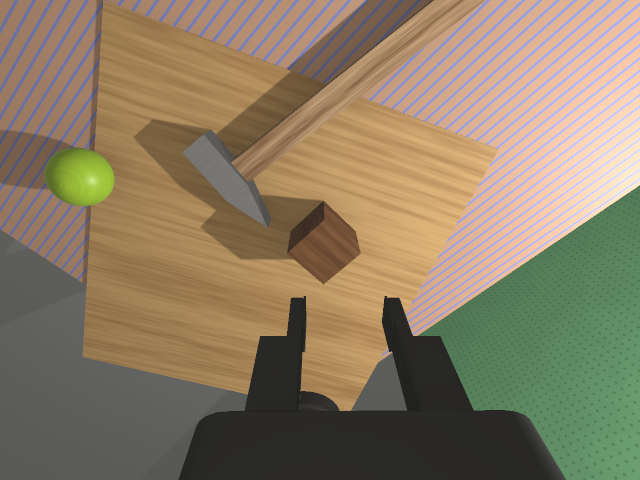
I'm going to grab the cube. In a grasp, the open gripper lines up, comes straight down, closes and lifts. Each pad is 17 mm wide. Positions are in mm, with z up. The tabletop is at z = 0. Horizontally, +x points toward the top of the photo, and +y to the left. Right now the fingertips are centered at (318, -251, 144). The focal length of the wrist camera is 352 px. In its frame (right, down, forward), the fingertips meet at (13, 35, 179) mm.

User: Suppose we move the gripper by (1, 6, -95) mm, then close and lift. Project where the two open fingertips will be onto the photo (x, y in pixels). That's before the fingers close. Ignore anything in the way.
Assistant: (302, 229) and (354, 229)

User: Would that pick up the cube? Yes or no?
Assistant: No
